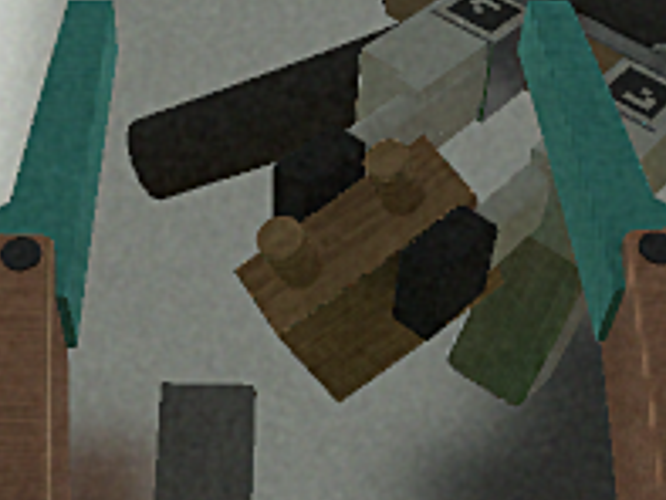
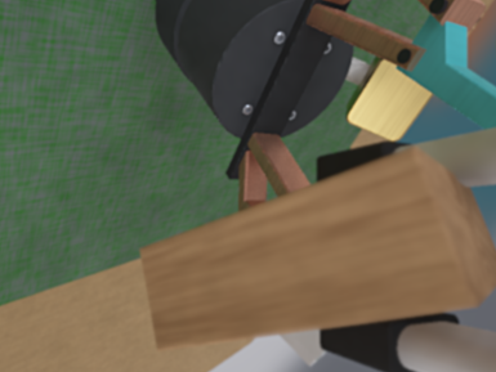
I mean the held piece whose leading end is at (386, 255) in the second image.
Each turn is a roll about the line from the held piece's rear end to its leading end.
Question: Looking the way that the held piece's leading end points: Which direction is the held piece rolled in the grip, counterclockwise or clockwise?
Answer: Counterclockwise

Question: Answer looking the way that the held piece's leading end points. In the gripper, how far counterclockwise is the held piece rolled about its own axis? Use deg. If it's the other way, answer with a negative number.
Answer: 16

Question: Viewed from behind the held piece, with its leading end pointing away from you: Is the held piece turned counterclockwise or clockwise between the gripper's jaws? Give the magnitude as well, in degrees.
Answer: Counterclockwise, 16°

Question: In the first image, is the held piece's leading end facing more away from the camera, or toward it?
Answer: Toward

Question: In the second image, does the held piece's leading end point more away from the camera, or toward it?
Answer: Away
